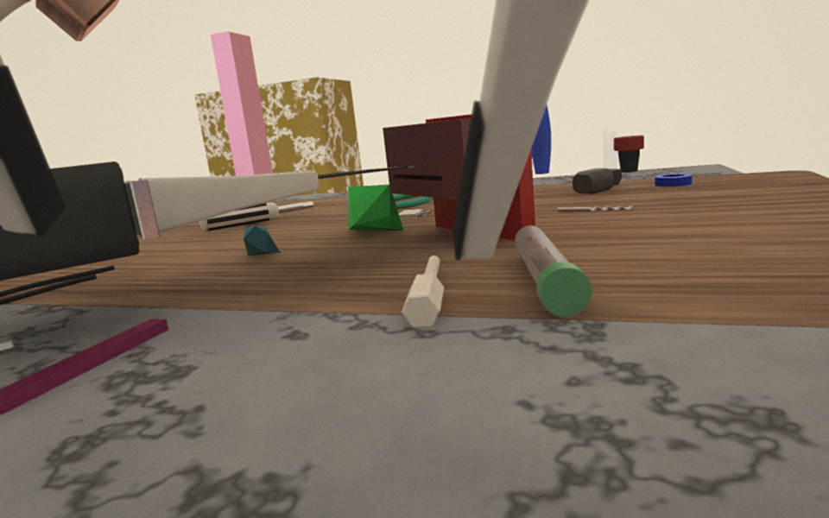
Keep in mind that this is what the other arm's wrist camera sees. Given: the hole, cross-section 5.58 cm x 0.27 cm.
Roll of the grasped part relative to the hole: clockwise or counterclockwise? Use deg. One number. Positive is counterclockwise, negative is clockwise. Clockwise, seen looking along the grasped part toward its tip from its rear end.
3

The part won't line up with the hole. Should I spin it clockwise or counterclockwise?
Spin it 3° clockwise.
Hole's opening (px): (415, 177)
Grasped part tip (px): (390, 168)
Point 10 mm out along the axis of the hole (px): (401, 179)
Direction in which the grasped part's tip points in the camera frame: [0.84, -0.19, 0.50]
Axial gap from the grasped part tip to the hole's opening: 16 mm
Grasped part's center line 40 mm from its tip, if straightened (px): (329, 177)
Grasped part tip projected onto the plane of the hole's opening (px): (413, 164)
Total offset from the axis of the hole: 8 mm
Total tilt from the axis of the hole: 2 deg
